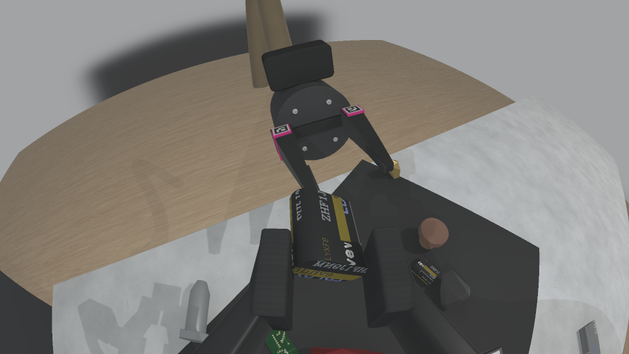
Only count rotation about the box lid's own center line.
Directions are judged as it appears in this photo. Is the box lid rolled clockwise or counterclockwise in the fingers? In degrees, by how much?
clockwise, 31°
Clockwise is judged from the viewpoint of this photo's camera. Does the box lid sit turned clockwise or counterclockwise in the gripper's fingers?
clockwise
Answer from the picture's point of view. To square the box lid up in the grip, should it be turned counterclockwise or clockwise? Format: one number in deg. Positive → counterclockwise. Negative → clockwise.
31
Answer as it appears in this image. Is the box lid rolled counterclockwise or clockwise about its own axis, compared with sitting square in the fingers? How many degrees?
clockwise, 31°
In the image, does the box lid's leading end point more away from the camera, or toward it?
away
